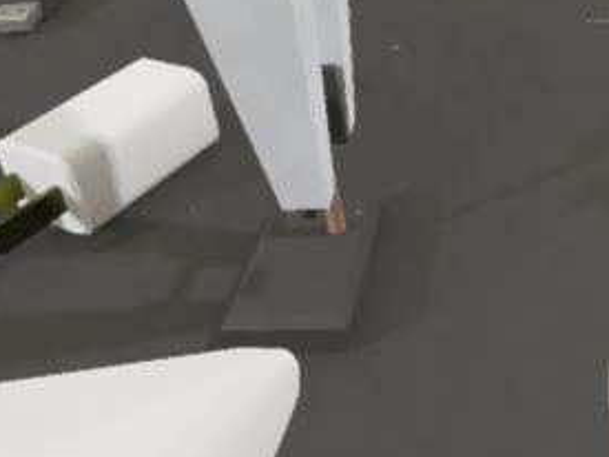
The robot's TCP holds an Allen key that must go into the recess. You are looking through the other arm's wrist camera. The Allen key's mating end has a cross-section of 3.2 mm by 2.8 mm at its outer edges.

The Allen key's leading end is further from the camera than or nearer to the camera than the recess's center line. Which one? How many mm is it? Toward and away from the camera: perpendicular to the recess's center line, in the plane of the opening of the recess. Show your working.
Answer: Lower end at (337,229), recess at (310,213)
Gap along the axis ≈ 0.2 mm
Pushed straight in, it lands at (337,230)
Its miss has a component of 22.5 px nearer to the camera
Scale that way ≈ 2.95 px/mm
Offset = 22.5 / 2.95 = 7.6 mm
Final answer: Nearer, 7.6 mm
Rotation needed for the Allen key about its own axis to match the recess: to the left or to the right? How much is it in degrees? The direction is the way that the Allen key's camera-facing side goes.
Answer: Can't tell exactly from this view: somewhere between 34° left and 22° right. A closer look or another angle would help.
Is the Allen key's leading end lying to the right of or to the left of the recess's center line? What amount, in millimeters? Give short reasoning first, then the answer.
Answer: Lower end at (337,229), recess at (310,213)
Gap along the axis ≈ 0.2 mm
Pushed straight in, it lands at (337,230)
Its miss has a component of 23.7 px to the right
Scale that way ≈ 5.12 px/mm
Offset = 23.7 / 5.12 = 4.6 mm
Final answer: Right, 4.6 mm
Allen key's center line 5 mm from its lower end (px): (333,210)
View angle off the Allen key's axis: 50°
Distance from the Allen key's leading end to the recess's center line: 8.9 mm
